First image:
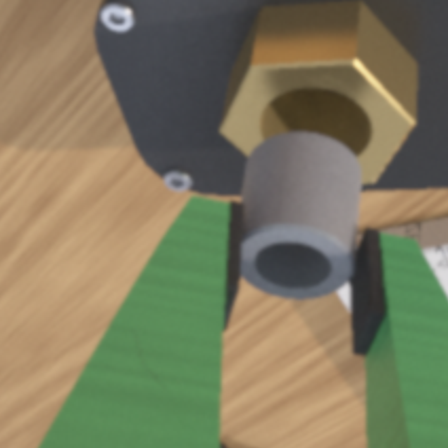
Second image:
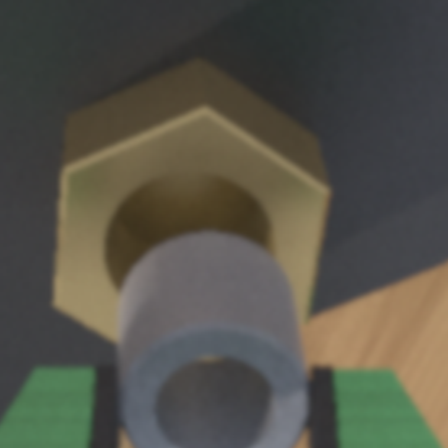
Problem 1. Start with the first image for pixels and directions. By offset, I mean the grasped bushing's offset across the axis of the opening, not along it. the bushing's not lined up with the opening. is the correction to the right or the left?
to the right
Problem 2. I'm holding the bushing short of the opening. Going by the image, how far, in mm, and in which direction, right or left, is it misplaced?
0.9 mm, left
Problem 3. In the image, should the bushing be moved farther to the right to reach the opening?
Yes
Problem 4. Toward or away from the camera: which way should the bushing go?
Away from the camera
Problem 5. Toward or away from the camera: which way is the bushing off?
Toward the camera
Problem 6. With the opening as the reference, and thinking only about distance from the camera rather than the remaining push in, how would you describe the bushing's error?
Closer to the camera than the target
